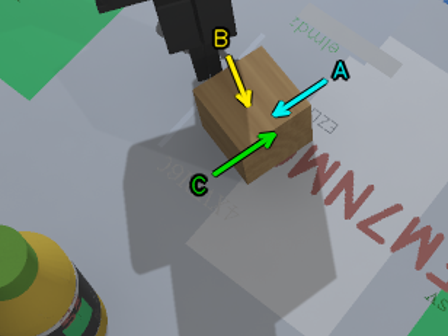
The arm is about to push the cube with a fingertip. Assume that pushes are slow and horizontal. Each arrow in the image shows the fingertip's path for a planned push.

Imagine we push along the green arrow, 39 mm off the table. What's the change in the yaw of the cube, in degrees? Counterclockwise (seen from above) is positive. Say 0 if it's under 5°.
38
